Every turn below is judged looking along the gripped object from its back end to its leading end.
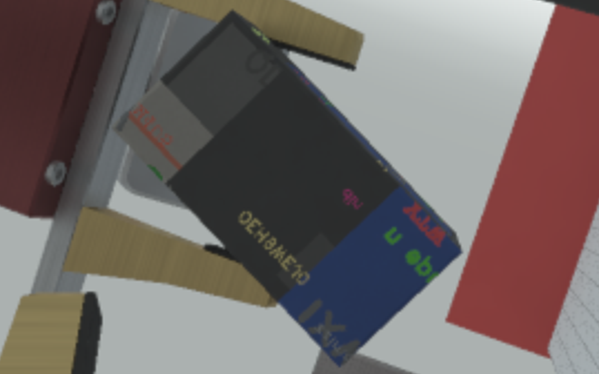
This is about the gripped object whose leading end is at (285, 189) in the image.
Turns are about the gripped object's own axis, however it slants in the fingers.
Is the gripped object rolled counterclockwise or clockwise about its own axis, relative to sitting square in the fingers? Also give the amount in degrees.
28 degrees counterclockwise

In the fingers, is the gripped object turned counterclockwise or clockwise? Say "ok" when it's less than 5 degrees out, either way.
counterclockwise
